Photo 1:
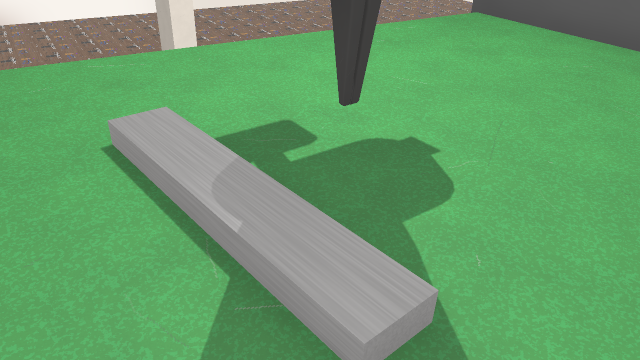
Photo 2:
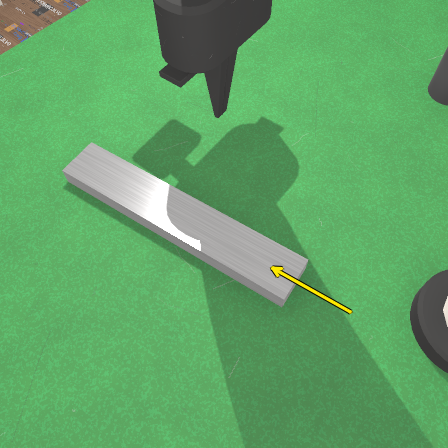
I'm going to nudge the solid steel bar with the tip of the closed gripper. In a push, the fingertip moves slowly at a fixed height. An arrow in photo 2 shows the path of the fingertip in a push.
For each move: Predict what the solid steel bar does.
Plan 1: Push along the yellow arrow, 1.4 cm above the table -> It slides along with almost no turn.
